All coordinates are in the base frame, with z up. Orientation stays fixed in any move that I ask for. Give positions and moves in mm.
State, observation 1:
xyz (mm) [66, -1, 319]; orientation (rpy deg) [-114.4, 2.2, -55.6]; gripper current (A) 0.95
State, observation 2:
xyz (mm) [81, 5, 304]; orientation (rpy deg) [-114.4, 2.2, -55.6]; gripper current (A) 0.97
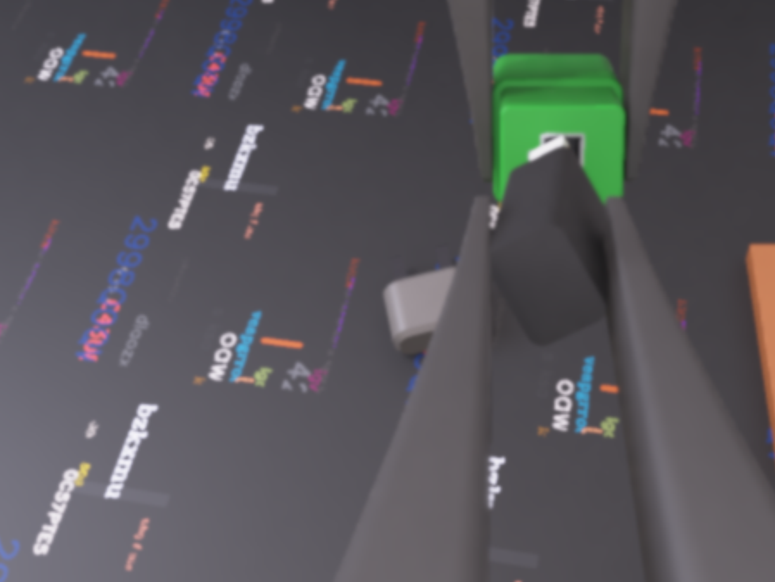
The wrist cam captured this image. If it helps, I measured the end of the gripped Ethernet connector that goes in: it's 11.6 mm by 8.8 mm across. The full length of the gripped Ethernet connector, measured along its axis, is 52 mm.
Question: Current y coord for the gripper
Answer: 5 mm

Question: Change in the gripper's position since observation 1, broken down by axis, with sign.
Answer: [15, 6, -15]

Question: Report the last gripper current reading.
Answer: 0.97 A
